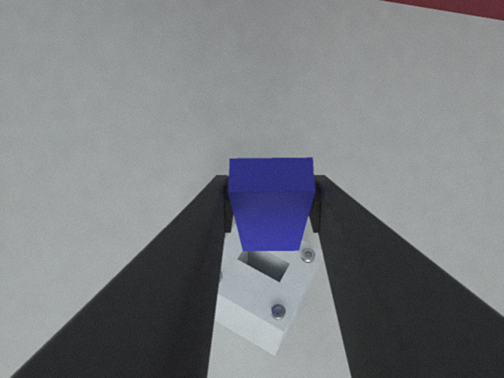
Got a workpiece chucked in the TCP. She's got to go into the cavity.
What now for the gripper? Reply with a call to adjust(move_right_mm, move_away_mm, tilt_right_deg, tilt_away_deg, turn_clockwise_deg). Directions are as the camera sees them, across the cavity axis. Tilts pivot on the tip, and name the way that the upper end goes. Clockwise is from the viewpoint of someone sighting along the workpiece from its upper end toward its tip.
adjust(-1.7, 3.6, 2, 9, 29)
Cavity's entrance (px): (263, 261)
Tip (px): (270, 239)
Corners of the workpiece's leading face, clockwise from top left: (243, 227), (298, 226), (299, 251), (242, 251)
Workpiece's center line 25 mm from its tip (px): (270, 215)
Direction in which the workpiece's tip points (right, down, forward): [0.03, 0.38, 0.92]
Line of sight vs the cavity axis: 22°
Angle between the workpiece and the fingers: 45°
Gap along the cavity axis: 30.5 mm
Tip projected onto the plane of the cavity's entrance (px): (266, 270)
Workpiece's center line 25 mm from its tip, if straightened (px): (275, 203)
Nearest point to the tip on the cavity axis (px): (267, 229)
